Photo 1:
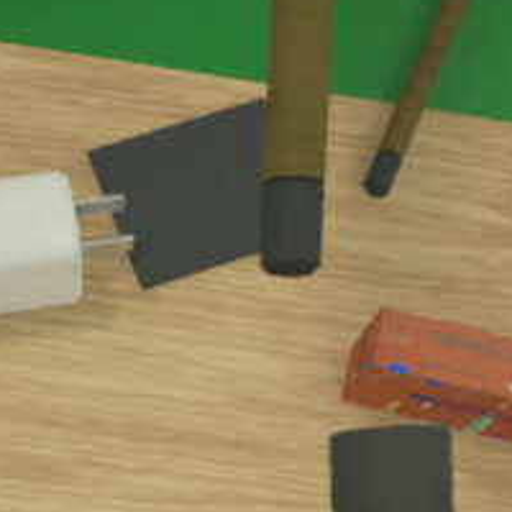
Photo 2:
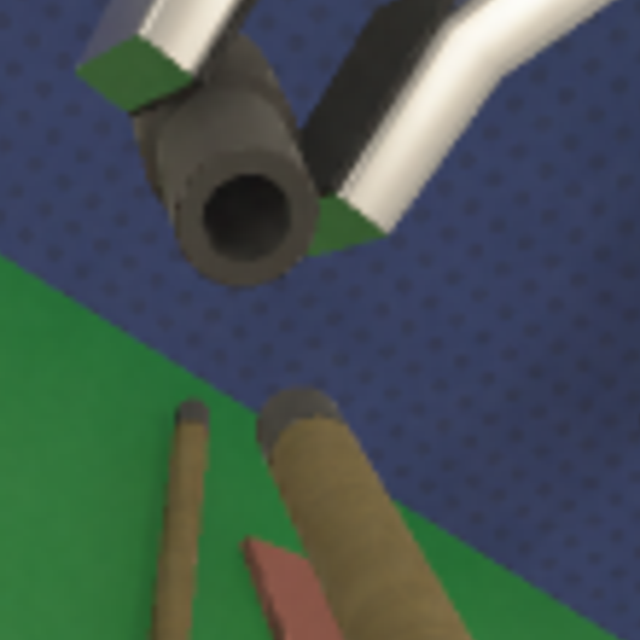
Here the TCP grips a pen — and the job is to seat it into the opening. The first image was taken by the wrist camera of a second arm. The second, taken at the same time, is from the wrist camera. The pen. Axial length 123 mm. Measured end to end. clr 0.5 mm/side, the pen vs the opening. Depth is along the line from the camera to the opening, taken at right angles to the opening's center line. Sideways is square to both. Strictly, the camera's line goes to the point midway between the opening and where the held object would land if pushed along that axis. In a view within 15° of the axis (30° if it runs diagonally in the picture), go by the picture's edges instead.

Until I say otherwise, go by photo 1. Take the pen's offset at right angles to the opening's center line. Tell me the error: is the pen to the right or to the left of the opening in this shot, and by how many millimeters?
To the left, 12.7 millimeters
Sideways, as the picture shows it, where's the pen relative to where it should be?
Too far left
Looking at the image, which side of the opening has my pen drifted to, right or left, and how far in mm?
Left, 12.7 mm
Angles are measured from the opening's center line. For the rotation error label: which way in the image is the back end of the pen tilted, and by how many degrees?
Right, 5°
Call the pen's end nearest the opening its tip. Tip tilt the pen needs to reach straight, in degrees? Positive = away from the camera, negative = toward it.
-4°
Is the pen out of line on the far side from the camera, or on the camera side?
On the far side from the camera, 6.8 mm.
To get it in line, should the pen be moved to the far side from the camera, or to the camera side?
To the camera side, 6.8 mm.
